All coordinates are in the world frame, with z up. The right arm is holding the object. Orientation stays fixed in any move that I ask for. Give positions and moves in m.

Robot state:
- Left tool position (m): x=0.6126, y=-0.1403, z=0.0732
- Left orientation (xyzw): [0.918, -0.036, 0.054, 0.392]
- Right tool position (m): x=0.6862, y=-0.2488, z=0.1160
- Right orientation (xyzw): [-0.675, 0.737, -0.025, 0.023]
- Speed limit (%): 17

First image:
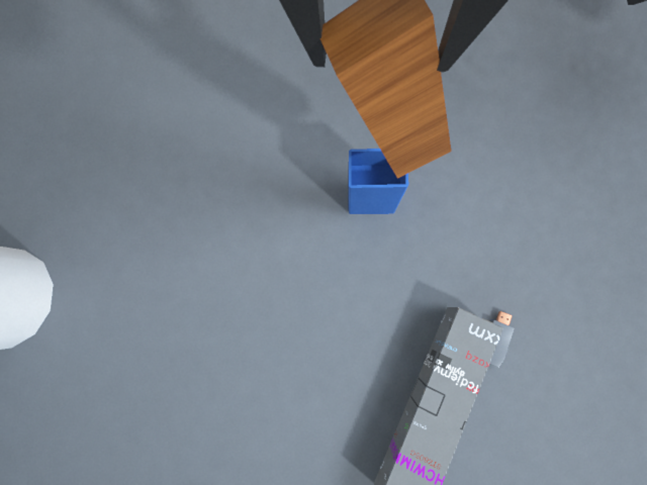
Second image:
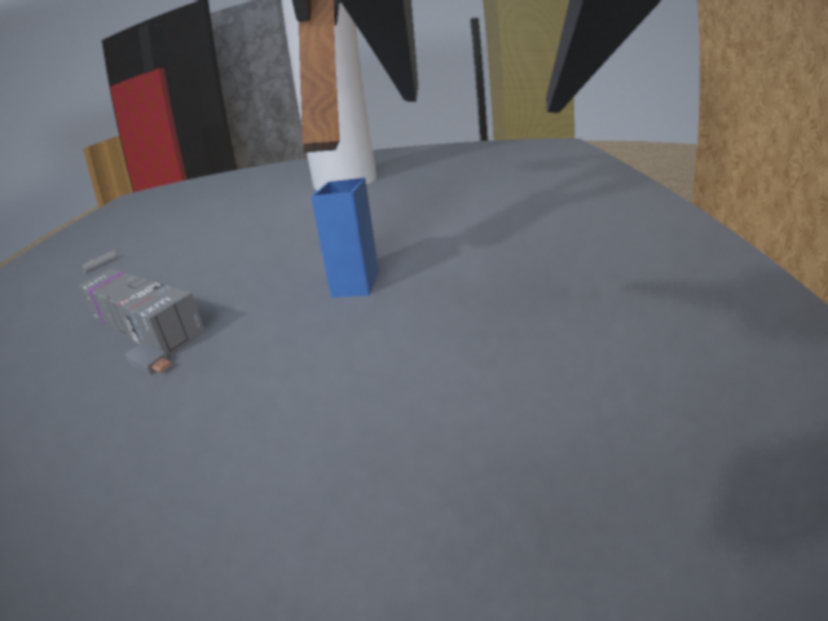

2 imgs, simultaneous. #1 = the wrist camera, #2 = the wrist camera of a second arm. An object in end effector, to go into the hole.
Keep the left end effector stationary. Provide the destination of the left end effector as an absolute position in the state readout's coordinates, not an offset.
x=0.6126, y=-0.1403, z=0.0732
